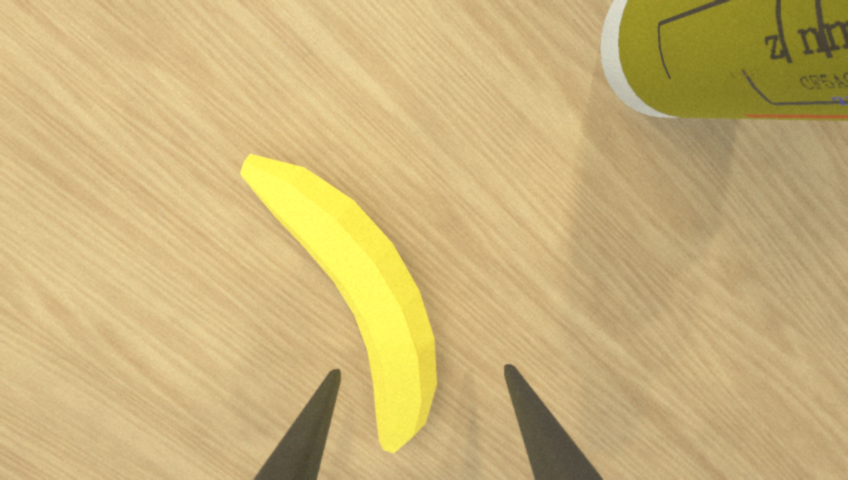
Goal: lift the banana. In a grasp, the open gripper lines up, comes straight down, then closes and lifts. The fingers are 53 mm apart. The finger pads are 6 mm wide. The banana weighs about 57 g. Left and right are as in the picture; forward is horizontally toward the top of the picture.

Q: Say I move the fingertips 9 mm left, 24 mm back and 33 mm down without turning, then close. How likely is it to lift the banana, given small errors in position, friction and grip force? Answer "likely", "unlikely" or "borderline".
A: borderline
